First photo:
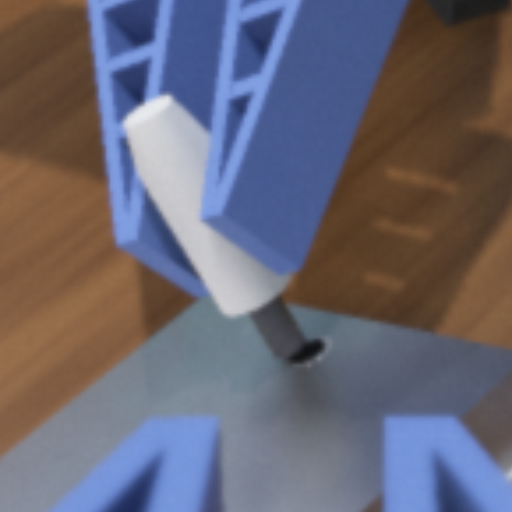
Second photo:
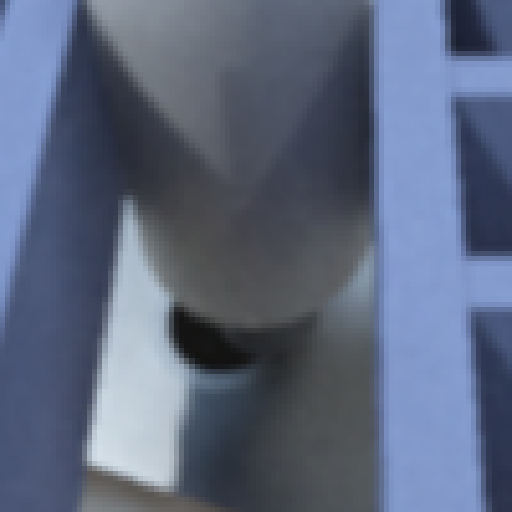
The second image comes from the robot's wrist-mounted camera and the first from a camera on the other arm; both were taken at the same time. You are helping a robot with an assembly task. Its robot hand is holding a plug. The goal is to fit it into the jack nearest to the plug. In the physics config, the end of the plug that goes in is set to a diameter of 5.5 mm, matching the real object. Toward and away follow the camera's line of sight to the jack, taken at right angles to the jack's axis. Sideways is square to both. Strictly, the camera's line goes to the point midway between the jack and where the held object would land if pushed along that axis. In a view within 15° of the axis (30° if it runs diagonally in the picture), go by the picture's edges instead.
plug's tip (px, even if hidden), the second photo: x=268, y=311
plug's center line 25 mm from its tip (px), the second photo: x=238, y=66
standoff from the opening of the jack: 0 mm
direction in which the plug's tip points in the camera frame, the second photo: [0.01, 0.59, 0.81]
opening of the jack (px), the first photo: x=307, y=351
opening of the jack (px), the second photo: x=223, y=319
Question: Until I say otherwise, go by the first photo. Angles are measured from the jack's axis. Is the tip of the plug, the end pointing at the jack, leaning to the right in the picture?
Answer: Yes
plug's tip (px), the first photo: x=292, y=351
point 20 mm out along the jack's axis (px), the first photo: x=254, y=238
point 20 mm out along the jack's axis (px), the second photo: x=142, y=136
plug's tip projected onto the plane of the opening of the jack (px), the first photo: x=293, y=353
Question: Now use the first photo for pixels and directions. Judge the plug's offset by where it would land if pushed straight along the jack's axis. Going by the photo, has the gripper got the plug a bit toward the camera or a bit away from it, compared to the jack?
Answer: A bit away from the camera, 1 mm.
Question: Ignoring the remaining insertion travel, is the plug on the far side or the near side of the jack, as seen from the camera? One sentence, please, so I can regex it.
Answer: It is on the far side.
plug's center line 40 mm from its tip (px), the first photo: x=154, y=122
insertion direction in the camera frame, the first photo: [0.34, 0.79, 0.51]
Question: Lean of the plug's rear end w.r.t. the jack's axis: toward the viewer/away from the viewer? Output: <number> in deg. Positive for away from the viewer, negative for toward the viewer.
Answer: 3.8
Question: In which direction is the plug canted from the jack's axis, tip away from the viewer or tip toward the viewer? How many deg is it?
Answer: toward, 3.8°
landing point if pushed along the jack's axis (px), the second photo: x=269, y=314
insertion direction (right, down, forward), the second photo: [0.12, 0.58, 0.80]
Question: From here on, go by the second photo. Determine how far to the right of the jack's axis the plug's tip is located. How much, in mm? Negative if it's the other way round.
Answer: 2
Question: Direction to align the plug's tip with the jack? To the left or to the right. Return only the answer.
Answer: left
